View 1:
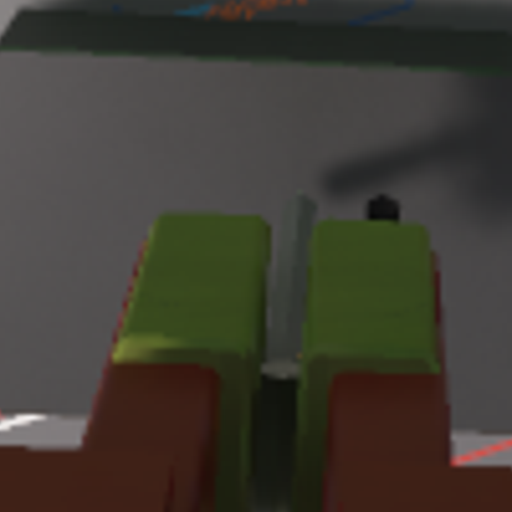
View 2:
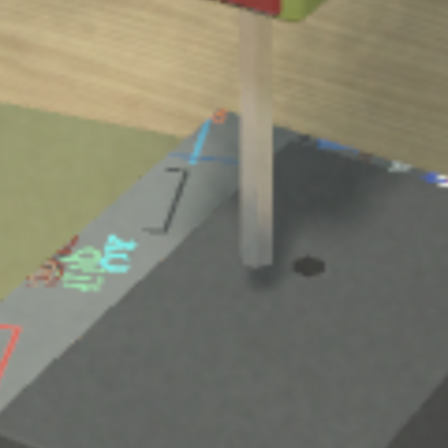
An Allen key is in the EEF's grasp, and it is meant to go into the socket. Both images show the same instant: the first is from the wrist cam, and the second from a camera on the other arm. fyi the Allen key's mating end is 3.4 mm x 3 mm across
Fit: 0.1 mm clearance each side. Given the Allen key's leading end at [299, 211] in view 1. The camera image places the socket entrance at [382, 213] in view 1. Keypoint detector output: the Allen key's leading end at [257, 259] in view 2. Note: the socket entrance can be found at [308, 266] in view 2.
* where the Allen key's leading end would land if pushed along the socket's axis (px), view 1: [301, 194]
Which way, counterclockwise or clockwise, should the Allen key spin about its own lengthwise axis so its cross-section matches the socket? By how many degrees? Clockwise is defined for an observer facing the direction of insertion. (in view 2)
Hard to tell from this view: somewhere between 7 deg clockwise and 25 deg counterclockwise. A closer look or another angle would help.
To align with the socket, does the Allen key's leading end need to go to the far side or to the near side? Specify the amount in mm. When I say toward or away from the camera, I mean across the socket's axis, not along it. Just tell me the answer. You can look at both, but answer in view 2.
6 mm to the far side
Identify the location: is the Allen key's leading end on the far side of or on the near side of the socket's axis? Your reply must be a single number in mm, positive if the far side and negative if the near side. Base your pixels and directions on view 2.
-6
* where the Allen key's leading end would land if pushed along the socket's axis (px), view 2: [257, 301]
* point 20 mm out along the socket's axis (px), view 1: [383, 291]
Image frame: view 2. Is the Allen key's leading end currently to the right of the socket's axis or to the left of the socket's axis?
left
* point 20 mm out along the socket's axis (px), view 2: [310, 94]
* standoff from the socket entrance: 5 mm
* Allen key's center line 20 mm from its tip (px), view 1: [291, 290]
